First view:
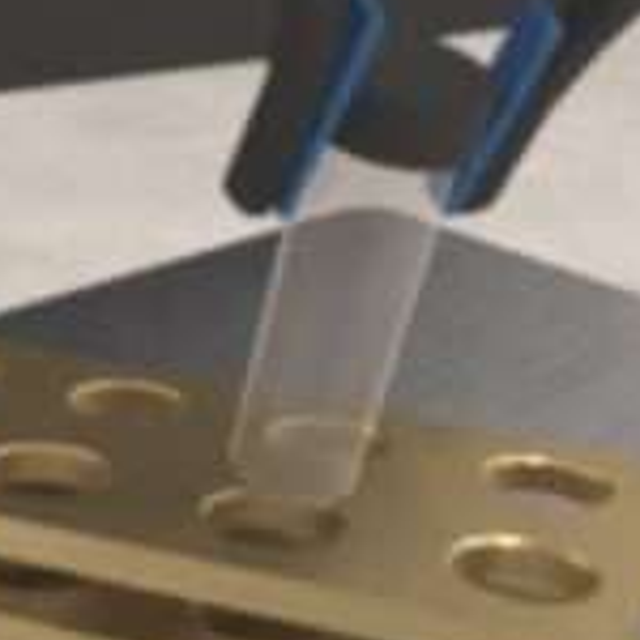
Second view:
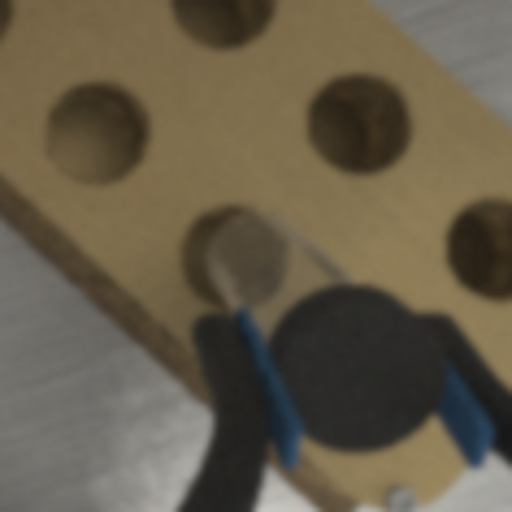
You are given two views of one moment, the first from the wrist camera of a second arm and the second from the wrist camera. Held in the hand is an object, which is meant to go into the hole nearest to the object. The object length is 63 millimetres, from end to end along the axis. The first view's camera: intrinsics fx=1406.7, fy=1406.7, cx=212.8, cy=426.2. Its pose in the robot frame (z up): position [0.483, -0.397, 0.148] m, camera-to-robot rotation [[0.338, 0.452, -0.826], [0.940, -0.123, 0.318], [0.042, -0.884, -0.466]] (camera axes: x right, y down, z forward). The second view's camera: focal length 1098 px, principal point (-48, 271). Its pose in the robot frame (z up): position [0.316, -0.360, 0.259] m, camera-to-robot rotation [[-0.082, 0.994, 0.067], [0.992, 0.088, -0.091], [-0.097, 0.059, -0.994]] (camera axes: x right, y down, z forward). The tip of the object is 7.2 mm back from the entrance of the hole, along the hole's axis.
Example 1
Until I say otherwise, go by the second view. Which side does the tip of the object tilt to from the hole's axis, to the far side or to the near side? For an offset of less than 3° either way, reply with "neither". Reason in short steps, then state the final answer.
Tip at (255, 255)
50 mm back along its center line: (334, 346)
If it were straight, that would be at (352, 235)
The difference has a component of 36.6 px to the near side
At about 6.97 px/mm, that's 36.6 / 6.97 = 5.3 mm
Its rear end leans asin(5.3 / 50) = 6° that way, so its tip points to the far side
Answer: Far side
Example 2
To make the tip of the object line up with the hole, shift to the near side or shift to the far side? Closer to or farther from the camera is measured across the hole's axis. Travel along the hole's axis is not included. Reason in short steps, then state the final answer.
The second view: tip at (255, 255), hole at (234, 257)
The first view: tip at (290, 470), hole at (272, 516)
Let g be the gap along the axis, d the offset away from the second view's camera, and s the offset downward in the second view
s ≈ 0.6 mm
In the second view it looks 3.8 mm out along the axis: 0.25 g + 0.97 d - 0.01 s = 3.8
In the first view it looks 6.9 mm out along the axis: 0.92 g + 0.27 d - 0.29 s = 6.9
Solving: g = 7.1 mm, d = 2.1 mm
Answer: Near side
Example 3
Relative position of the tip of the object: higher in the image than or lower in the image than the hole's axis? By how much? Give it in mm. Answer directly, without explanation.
Lower, 0.6 mm
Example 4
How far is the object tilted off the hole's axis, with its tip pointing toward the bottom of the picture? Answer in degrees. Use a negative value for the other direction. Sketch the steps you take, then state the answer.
Tip at (255, 255)
50 mm back along its center line: (334, 346)
If it were straight, that would be at (352, 235)
The difference has a component of 105.6 px toward the bottom of the picture
At about 6.96 px/mm, that's 105.6 / 6.96 = 15.2 mm
Its rear end leans asin(15.2 / 50) = 18° that way, so its tip points toward the top of the picture
Answer: -18
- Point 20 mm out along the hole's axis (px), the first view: (286, 386)
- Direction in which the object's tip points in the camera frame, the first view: [-0.18, 0.77, 0.61]
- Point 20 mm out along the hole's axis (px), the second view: (263, 250)
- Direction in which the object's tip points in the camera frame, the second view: [0.04, -0.28, 0.96]
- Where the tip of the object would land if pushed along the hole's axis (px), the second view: (245, 257)
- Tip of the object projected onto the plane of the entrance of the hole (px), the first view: (285, 515)
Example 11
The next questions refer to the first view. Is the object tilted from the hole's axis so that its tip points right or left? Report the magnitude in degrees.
Left, 7°
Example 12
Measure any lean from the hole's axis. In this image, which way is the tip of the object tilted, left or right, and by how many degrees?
Left, 7 degrees
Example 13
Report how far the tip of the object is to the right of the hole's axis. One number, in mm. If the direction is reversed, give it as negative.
1.9
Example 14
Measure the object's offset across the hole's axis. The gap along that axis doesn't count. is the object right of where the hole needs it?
yes
